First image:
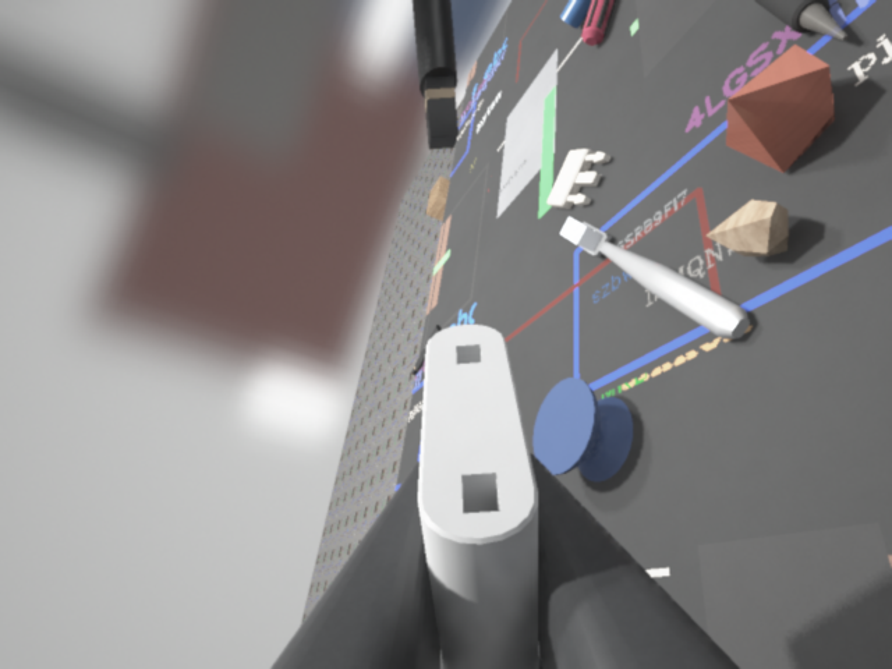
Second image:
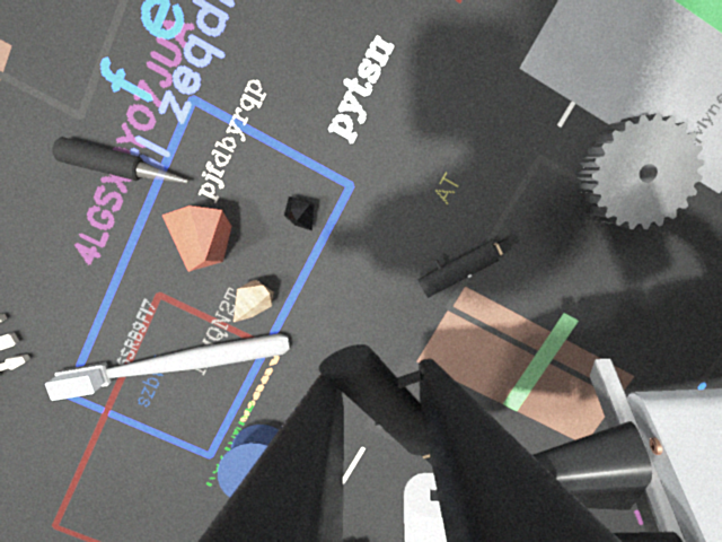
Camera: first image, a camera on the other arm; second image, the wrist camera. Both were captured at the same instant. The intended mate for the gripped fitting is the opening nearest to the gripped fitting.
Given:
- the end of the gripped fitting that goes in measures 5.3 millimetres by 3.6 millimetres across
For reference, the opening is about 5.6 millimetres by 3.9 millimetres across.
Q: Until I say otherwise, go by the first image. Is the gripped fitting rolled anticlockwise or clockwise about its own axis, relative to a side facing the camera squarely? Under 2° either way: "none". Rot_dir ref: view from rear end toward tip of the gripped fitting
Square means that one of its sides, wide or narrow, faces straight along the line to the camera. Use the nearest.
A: Anticlockwise
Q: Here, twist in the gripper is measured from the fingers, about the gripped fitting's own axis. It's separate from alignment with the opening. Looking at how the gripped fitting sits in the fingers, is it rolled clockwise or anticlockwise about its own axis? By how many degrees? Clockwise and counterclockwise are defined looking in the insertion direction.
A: 0.5° clockwise
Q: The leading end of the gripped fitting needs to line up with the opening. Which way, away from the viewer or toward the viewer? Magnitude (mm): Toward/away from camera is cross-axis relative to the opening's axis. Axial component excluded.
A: 1 mm toward
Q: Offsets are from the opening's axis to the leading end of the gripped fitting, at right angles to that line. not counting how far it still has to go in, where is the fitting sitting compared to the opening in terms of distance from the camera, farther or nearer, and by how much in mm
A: farther, 1 mm
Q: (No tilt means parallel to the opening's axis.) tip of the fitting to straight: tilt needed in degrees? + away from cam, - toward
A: +24.8°
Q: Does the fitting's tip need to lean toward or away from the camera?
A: It needs to lean away from the camera.
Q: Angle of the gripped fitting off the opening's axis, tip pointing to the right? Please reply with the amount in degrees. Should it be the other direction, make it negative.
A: 0.2
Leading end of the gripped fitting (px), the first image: (443, 143)
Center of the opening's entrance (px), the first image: (468, 353)
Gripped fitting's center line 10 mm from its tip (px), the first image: (436, 64)
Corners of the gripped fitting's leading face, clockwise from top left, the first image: (430, 137), (458, 135), (455, 148), (428, 149)
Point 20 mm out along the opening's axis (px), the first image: (459, 230)
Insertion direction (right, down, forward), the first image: [0.09, 0.88, 0.47]
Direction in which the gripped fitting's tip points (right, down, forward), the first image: [0.09, 0.99, 0.06]
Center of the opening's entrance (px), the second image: (439, 494)
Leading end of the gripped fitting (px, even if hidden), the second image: (440, 455)
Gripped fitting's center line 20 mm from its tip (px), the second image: (405, 420)
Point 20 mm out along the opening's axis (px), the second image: (443, 468)
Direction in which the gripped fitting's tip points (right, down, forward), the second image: [0.49, 0.63, 0.60]
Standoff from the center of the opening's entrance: 31 mm
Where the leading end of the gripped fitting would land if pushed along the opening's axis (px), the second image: (435, 498)
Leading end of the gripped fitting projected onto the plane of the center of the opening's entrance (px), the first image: (460, 350)
